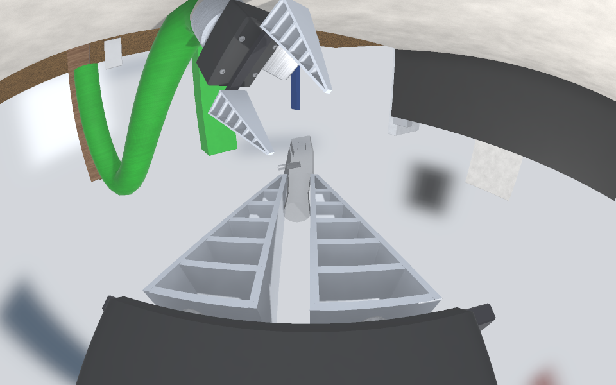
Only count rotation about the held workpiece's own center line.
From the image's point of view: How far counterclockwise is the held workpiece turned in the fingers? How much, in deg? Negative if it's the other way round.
10

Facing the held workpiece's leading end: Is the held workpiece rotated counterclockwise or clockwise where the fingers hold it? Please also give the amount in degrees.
Clockwise, 10 deg

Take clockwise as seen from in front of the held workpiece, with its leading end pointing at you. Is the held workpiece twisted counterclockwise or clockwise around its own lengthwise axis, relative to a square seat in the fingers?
Clockwise

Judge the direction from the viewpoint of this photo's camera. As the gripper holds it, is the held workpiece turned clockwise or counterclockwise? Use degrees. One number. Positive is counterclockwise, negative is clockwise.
10
